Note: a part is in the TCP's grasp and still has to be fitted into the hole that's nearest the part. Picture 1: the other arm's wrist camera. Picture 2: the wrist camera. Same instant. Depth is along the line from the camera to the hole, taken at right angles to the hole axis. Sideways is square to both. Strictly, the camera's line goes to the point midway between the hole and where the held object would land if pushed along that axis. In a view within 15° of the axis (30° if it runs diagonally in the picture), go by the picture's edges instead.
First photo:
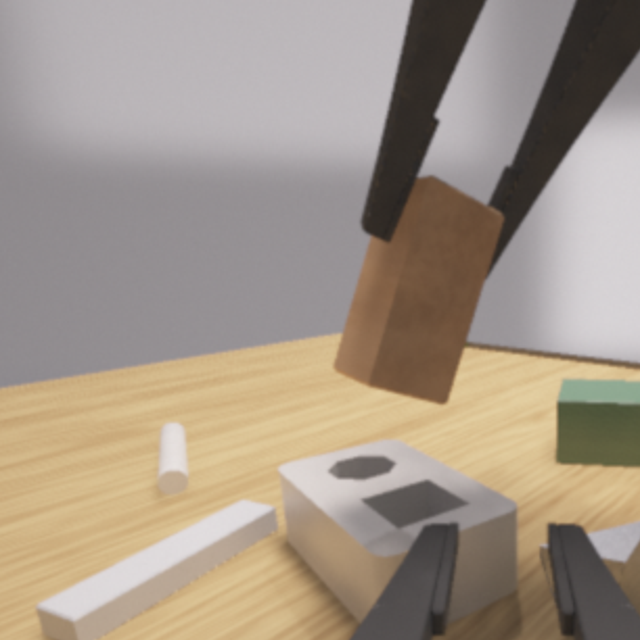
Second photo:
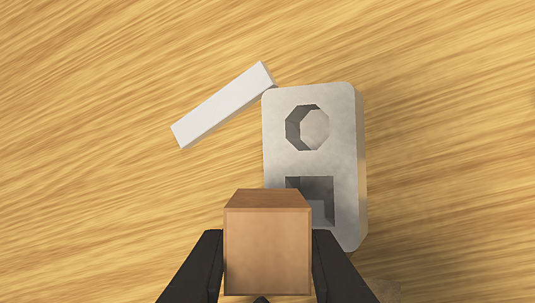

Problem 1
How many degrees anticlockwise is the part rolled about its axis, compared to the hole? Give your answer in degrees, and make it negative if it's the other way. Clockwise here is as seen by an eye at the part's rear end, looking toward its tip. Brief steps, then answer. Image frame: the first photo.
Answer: Across its tip, its midline runs from [352, 379] to [422, 397]
Matched to the hole, that would run from [352, 379] to [421, 396]
So it's rolled about 2° clockwise
So: -2
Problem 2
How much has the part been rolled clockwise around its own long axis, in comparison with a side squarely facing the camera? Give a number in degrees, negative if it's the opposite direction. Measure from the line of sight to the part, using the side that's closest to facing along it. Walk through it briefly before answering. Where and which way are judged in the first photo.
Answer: Across its tip, its midline runs from [352, 379] to [422, 397]
Square to the camera, that would run from [348, 377] to [427, 399]
So it's rolled about 28° anticlockwise
So: -28
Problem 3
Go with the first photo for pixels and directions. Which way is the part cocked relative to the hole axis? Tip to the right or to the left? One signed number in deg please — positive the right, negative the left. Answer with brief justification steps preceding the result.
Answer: Tip at [388, 388]
50 mm back along its center line: [439, 216]
If it were straight, that would be at [375, 200]
The difference has a component of 64.3 px to the right
At about 3.79 px/mm, that's 64.3 / 3.79 = 17.0 mm
Its rear end leans asin(17.0 / 50) = 20° that way, so its tip points to the left
So: -20
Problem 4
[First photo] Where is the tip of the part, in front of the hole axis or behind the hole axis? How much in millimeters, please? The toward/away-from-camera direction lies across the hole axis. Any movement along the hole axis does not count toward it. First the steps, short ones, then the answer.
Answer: The first photo: tip at [388, 388], hole at [414, 501]
The second photo: tip at [267, 217], hole at [309, 201]
Let g be the gap along the axis, d the offset away from the first photo's camera, and s the offset to the right in the first photo
s ≈ -5.4 mm
In the first photo it looks 32.2 mm out along the axis: 0.9 g + 0.43 d + 0.01 s = 32.2
In the second photo it looks 18.9 mm out along the axis: 0.3 g - 0.75 d - 0.59 s = 18.9
Solving: g = 38.5 mm, d = -5.6 mm
So: 5.6 mm in front
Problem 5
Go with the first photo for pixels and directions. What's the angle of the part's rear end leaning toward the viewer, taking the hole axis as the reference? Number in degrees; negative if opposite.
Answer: -10
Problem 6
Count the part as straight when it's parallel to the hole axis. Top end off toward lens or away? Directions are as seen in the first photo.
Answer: away
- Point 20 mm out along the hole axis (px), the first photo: [410, 441]
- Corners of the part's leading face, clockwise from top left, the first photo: [336, 372], [404, 389], [441, 405], [369, 387]
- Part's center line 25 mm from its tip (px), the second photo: [267, 230]
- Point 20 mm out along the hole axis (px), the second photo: [297, 206]
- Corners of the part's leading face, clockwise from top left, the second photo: [240, 190], [294, 190], [294, 244], [240, 244]
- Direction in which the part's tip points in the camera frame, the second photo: [0.00, -0.01, 1.00]
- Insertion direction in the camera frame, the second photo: [0.38, -0.01, 0.93]
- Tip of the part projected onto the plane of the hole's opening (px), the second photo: [295, 205]
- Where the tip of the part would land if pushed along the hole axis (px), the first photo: [397, 510]
